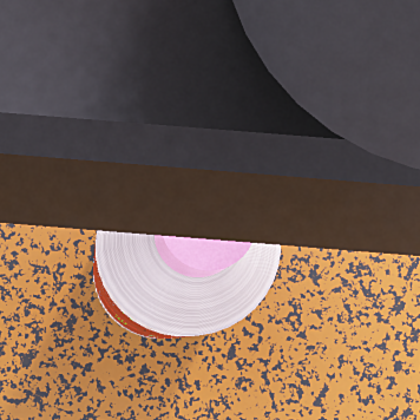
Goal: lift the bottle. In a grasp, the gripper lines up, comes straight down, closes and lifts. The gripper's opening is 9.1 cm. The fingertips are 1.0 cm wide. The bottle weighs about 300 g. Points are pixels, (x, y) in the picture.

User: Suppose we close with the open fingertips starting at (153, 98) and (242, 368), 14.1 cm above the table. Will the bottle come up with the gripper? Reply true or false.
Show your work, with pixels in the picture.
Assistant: Way in: clear.
The fingers overlap it by 2.2 cm from their tips.
Width at the pads: 2.7 cm
Once gripped, the pads press on it head-on.
Weight: about 300 g
Center of mass: (174, 257), 0.0 cm horizontally from the middle of where it's gripped
The pads can hold that.
Answer: true
